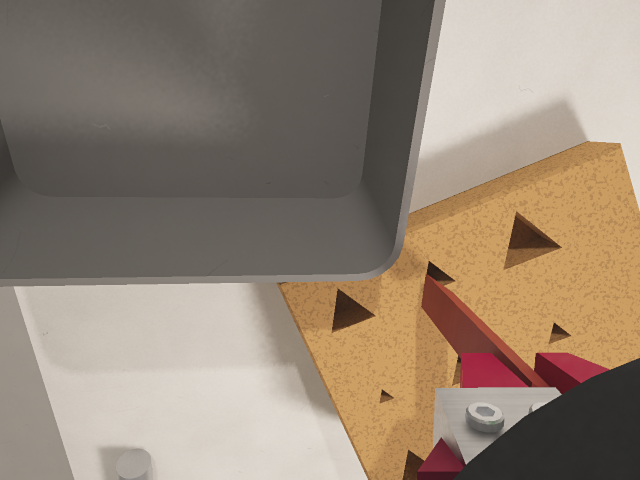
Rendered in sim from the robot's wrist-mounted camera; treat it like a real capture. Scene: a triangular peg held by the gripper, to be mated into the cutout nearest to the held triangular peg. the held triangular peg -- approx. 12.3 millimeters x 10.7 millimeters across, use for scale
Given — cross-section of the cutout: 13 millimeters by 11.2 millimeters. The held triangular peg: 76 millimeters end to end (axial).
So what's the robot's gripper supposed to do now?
Tilt the triangular peg's tail end 5° left, pivoting on its tip. Twist it 2° clockwise, as seen from its tail end. Move the triangular peg 2.1 mm right and 2.6 mm up in the image. Then push it straight in.
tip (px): (433, 290)
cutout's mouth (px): (435, 278)
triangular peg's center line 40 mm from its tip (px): (475, 337)
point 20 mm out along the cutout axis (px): (449, 297)
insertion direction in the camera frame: [0.02, -0.23, 0.97]
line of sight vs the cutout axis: 22°
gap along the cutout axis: 6.2 mm
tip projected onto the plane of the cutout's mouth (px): (429, 285)
